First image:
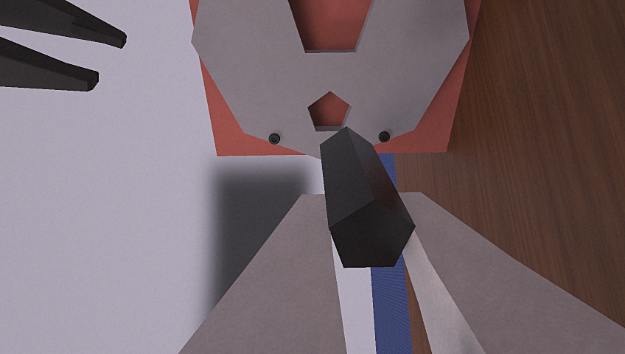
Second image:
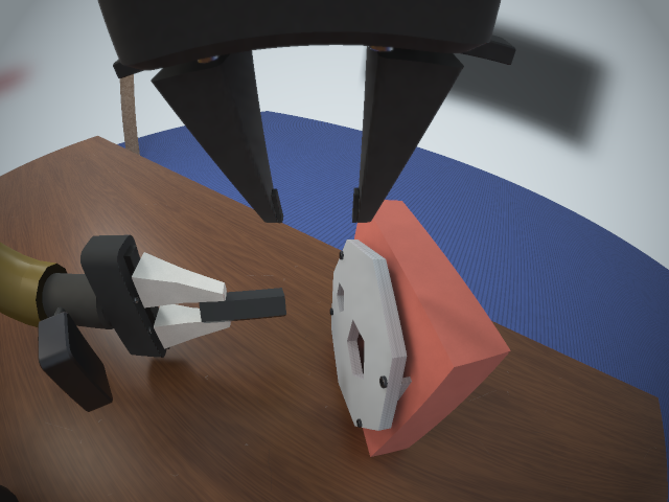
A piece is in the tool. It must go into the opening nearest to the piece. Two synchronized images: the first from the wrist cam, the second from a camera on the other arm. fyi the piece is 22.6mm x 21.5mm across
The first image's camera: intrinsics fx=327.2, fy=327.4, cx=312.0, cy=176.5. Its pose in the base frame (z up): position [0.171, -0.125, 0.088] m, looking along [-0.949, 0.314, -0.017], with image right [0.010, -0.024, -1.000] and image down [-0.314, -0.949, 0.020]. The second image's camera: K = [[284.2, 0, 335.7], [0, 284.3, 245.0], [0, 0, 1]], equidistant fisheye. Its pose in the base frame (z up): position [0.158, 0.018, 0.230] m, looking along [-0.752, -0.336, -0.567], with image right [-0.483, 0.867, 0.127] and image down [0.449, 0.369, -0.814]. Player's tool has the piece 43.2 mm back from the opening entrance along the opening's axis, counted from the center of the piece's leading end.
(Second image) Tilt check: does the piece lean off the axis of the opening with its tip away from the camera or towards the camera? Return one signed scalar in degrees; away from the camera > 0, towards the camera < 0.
4.4
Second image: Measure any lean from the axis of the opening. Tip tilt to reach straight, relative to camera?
4.4° toward the camera.
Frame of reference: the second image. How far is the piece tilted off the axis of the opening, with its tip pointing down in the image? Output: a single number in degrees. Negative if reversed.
-4.2
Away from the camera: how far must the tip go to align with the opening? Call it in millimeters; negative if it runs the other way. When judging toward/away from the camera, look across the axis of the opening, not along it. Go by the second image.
-3.7
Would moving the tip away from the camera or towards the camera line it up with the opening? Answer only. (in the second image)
towards
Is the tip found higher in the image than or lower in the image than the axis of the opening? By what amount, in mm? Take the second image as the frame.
lower, 1.8 mm
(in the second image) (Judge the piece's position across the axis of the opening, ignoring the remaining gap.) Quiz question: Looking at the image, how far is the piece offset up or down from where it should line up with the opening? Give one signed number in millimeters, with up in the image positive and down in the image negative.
-1.8 mm
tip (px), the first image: (345, 152)
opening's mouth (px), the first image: (329, 113)
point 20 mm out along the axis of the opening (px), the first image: (332, 128)
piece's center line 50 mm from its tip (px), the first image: (363, 213)
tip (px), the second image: (283, 302)
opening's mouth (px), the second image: (340, 298)
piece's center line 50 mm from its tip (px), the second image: (218, 308)
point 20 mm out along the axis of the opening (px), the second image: (314, 299)
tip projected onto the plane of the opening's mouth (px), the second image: (339, 300)
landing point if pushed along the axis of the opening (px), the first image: (336, 116)
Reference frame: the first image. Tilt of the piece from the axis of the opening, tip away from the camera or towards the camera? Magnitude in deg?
away, 6.0 deg
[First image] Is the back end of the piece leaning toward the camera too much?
Yes
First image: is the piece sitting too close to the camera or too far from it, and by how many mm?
too far from the camera, 2.1 mm
